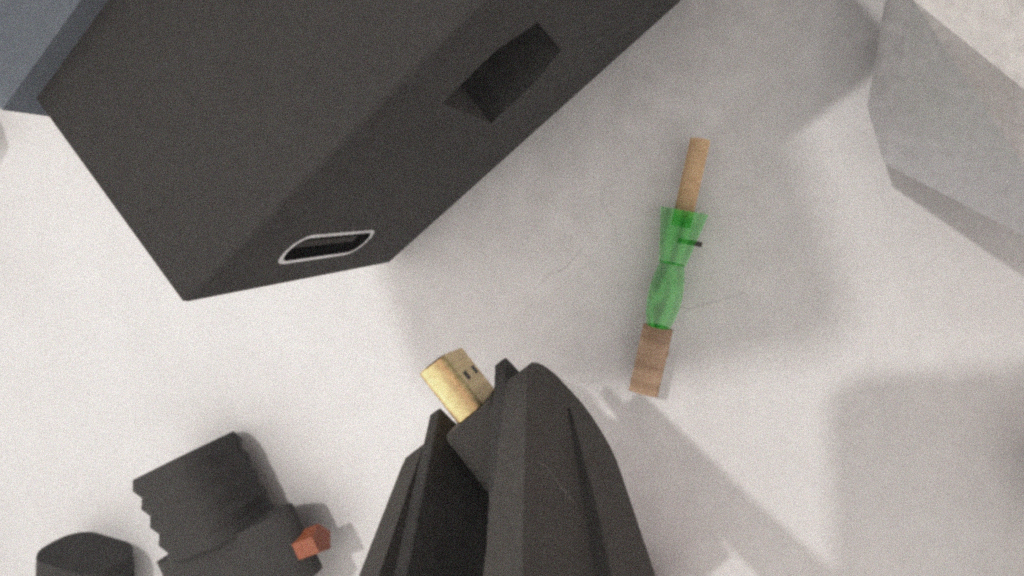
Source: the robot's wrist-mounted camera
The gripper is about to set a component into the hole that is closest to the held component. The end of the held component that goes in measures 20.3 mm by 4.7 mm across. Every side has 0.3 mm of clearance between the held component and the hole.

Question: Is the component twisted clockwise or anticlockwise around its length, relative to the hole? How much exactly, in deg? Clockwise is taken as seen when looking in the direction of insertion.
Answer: 16 degrees clockwise

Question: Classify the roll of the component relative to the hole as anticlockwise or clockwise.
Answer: Clockwise

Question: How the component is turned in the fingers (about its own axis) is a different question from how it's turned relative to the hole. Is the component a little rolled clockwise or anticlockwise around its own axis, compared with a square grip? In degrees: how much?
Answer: 11 degrees clockwise

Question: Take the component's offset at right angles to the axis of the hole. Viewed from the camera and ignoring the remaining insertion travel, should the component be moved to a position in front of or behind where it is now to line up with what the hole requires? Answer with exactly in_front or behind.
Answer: in_front

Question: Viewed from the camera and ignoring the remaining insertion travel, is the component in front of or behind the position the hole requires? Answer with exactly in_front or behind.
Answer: behind

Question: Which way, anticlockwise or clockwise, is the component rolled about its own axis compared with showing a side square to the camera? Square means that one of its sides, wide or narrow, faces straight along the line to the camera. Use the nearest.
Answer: Anticlockwise

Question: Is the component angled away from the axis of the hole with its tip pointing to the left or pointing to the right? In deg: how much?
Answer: 1 degree left

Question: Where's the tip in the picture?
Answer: x=442, y=359

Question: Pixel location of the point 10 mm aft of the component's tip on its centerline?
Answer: x=481, y=409

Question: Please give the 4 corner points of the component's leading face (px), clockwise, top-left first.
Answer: x=416, y=375, x=442, y=354, x=463, y=346, x=442, y=362

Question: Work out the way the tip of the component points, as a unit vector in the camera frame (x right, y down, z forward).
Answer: [-0.62, -0.78, 0.07]

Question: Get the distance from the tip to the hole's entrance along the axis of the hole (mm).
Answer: 24.5

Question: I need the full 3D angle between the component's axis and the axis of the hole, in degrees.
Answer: 1
